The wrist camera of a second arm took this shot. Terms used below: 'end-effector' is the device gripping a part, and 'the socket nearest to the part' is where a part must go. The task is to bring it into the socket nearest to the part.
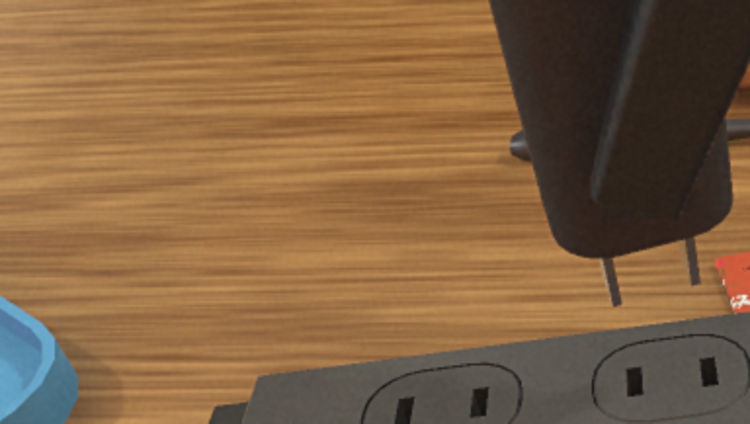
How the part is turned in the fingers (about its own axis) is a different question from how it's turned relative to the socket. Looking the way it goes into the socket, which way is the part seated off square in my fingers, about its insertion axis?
Counterclockwise
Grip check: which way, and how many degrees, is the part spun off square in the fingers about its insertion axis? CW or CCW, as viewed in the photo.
CCW 11°
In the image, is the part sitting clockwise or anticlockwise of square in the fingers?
anticlockwise
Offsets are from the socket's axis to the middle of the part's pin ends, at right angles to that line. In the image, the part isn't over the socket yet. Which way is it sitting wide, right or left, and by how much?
Left, 0.6 mm
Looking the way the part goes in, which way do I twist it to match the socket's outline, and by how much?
Clockwise, 11°
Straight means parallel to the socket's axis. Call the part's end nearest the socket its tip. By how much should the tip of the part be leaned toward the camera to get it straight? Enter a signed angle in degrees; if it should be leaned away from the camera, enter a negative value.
9°
